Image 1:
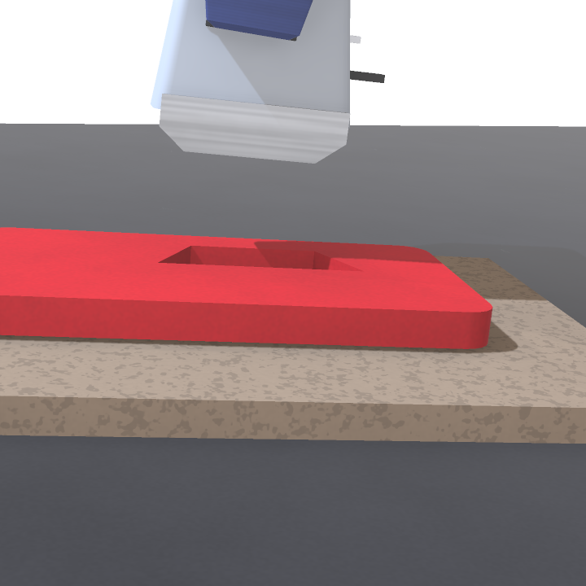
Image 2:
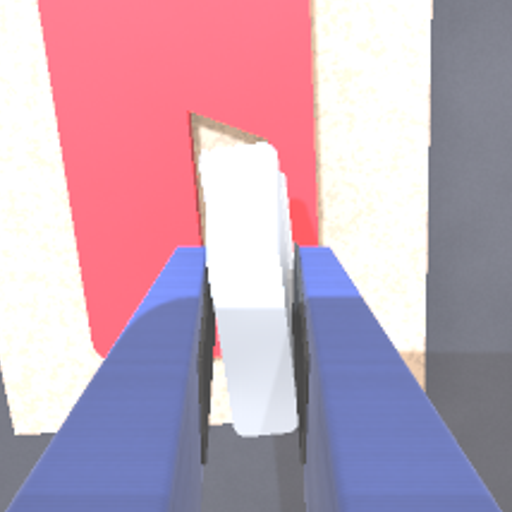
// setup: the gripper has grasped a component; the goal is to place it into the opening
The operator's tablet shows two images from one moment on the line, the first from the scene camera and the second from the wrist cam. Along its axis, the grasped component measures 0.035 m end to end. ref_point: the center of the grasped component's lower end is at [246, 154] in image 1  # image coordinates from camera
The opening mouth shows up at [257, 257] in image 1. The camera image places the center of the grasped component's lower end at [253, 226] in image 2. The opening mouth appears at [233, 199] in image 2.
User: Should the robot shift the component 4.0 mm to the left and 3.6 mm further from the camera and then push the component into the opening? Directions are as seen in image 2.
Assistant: Not yet. Swing the component's rear end 2.3 degrees nearer to the camera, pivoting on its leading end. Twist it 3.1 degrees clockwise, as seen from its rear end. Then make that move, and slide it straight in.
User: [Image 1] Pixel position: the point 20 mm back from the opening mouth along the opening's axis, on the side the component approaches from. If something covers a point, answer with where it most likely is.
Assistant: [265, 157]
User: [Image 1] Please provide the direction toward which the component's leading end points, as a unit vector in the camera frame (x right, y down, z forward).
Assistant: [-0.12, 0.96, 0.25]
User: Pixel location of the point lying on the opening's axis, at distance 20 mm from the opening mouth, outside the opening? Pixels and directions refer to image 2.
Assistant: [231, 244]
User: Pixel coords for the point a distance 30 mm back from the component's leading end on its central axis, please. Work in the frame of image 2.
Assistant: [255, 327]
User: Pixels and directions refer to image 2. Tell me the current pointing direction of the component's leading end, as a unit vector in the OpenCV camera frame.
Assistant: [-0.01, -0.38, 0.93]
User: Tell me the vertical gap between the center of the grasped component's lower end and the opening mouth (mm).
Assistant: 19.8 mm
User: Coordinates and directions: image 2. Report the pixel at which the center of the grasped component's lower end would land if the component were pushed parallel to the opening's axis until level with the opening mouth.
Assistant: [253, 183]
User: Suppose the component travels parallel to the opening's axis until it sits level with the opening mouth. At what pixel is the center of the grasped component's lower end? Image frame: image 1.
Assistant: [239, 251]
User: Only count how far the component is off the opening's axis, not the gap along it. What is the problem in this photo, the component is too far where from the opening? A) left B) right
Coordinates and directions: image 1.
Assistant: A
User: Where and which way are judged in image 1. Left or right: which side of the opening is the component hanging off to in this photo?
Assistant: left
